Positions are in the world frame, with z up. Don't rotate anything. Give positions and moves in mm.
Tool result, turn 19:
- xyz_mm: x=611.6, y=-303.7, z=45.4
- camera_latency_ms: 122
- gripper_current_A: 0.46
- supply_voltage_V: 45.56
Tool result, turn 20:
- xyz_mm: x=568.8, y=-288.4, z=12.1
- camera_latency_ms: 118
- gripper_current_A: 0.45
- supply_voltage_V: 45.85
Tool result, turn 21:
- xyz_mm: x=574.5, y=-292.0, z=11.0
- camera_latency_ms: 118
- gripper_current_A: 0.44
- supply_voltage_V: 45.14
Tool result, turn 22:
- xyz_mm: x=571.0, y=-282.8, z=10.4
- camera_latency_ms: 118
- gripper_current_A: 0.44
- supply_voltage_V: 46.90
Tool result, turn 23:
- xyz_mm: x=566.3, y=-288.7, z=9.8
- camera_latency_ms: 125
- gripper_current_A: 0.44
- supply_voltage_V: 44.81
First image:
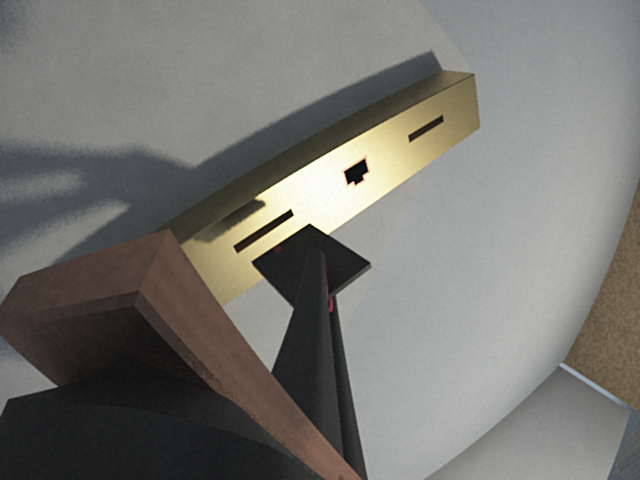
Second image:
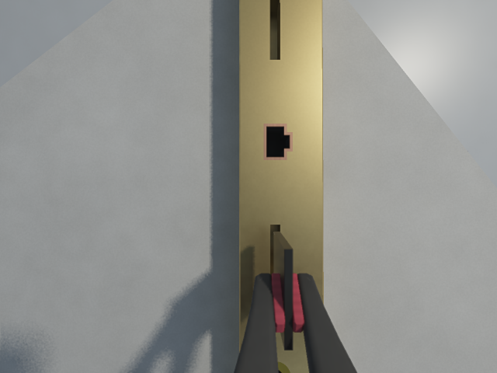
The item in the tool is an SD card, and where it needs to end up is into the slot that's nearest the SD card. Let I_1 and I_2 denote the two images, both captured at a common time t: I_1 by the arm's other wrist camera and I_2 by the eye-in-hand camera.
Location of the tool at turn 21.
x=574.5, y=-292.0, z=11.0
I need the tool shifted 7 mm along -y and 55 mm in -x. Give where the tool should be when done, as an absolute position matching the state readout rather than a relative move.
x=511.3, y=-295.7, z=9.8
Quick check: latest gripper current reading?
0.44 A
